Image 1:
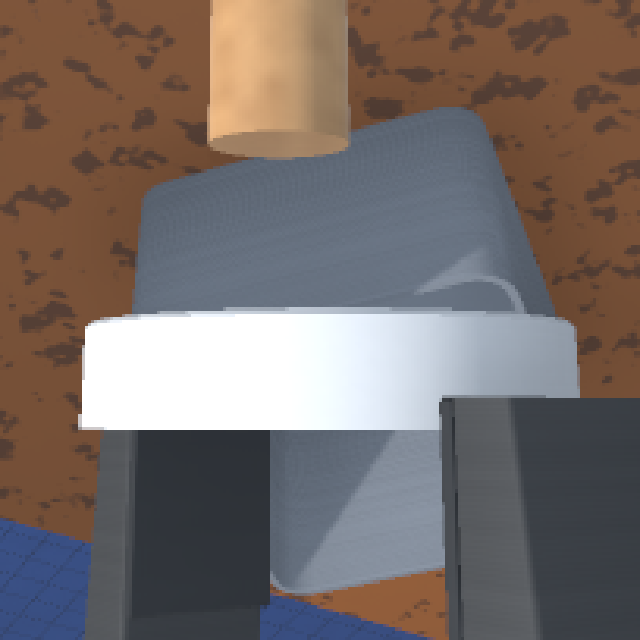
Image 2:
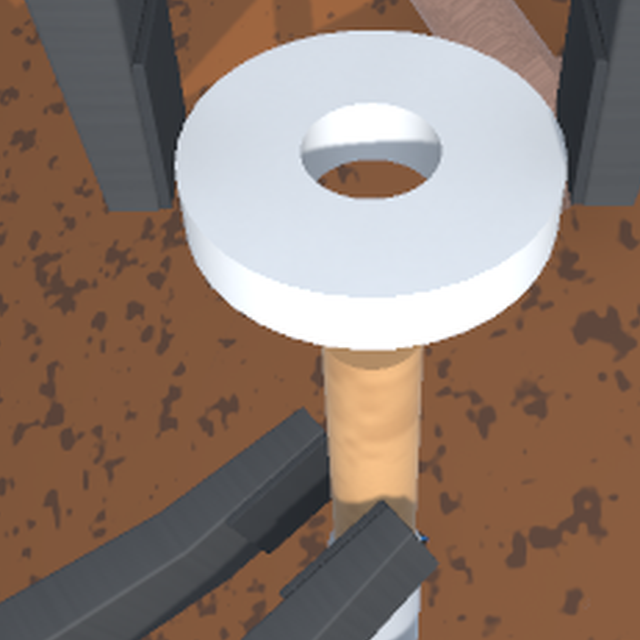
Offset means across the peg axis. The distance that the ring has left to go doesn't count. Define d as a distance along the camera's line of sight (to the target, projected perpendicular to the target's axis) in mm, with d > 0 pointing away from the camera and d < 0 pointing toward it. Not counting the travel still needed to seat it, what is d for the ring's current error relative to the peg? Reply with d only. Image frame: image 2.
4.1
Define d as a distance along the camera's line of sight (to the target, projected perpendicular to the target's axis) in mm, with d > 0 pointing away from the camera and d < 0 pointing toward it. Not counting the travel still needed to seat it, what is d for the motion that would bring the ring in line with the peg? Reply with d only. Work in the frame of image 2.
-4.1
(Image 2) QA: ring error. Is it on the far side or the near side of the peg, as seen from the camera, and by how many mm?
Far side, 4.1 mm
